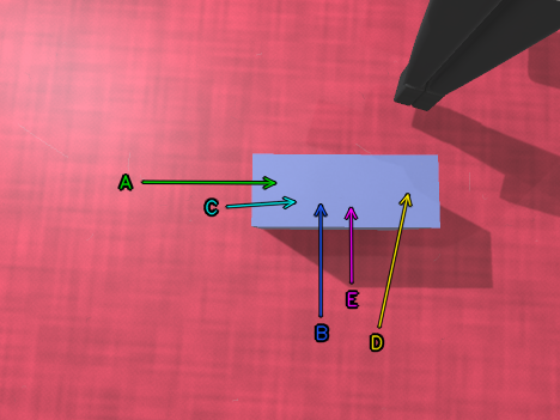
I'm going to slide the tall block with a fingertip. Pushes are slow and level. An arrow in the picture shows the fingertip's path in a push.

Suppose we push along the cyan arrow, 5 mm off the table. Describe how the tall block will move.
It slides along with almost no turn.
